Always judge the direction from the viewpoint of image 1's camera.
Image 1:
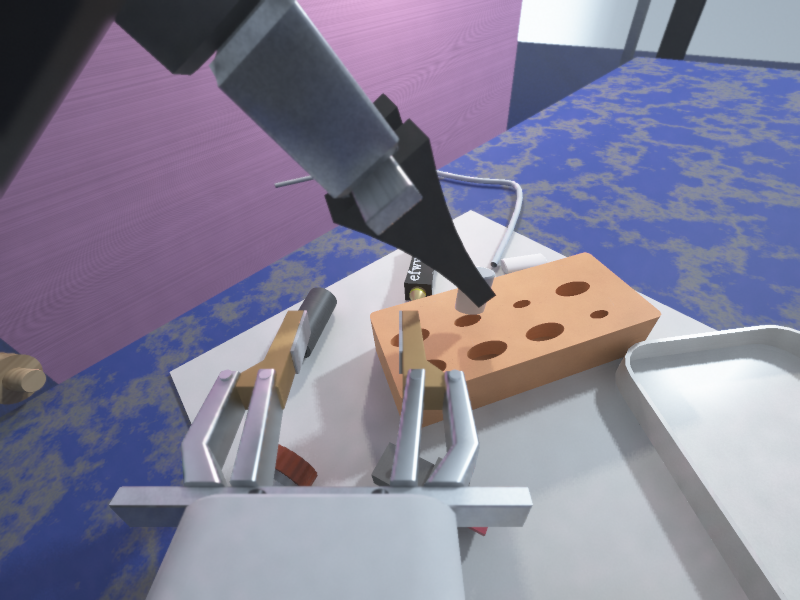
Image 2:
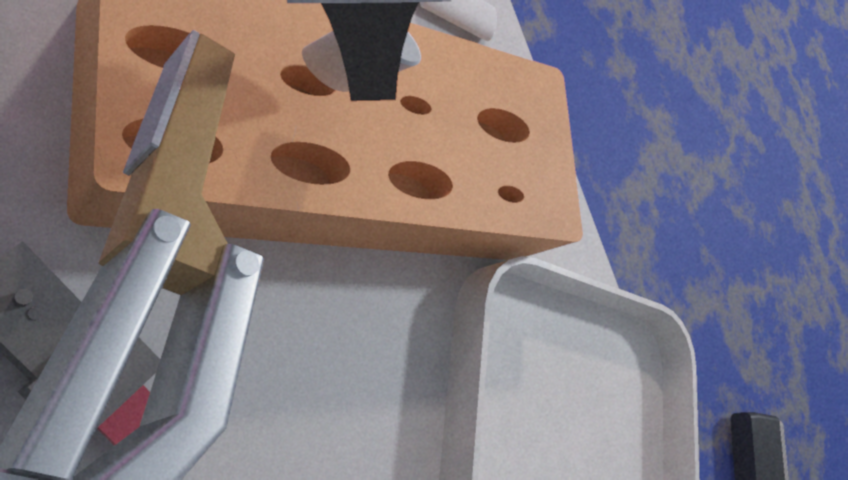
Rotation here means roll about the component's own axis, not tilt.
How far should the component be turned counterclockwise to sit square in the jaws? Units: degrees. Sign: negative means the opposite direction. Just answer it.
26
